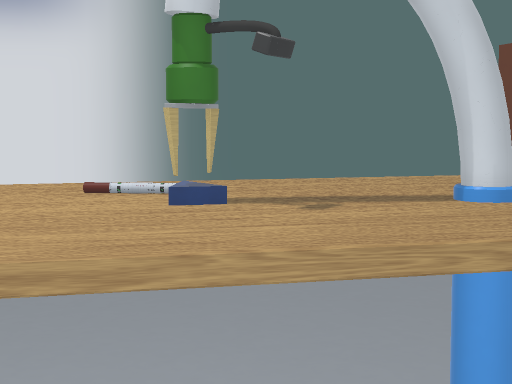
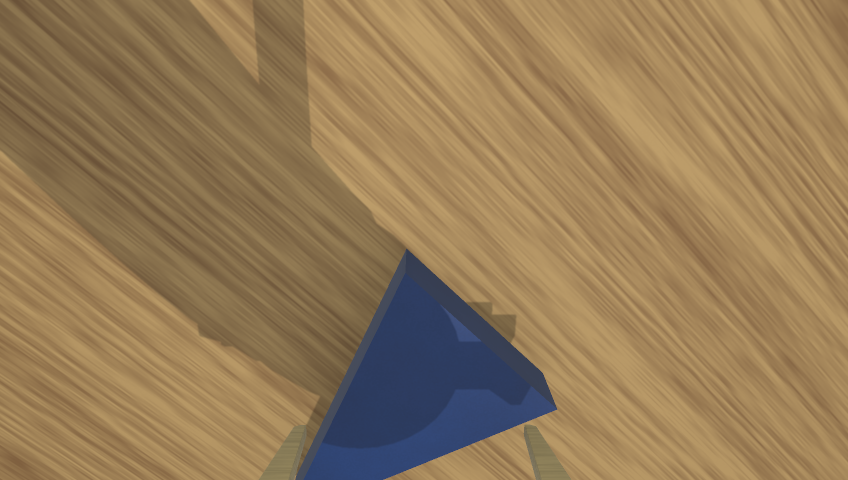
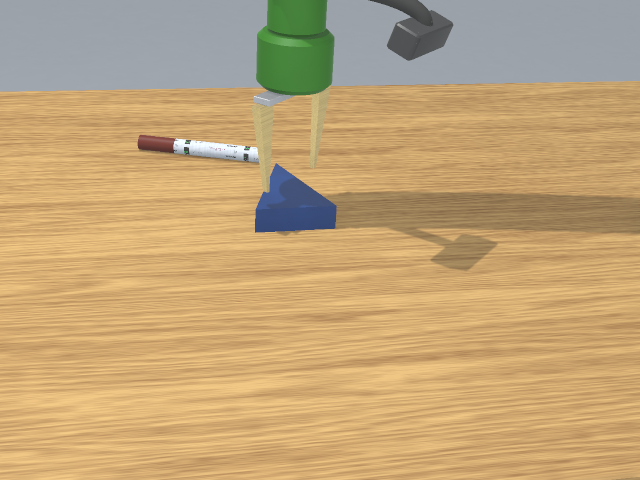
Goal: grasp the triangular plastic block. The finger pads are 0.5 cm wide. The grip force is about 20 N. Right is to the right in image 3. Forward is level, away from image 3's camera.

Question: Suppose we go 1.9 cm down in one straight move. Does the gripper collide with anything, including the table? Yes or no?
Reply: Yes
